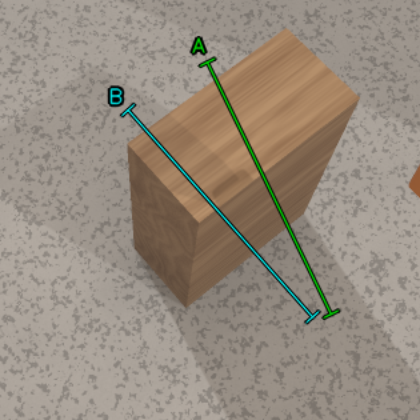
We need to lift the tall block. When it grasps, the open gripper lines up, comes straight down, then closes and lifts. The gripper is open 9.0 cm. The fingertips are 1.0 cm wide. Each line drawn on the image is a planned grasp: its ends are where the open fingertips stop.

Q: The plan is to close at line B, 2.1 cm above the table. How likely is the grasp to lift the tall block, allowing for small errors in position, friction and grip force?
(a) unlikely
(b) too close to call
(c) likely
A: c
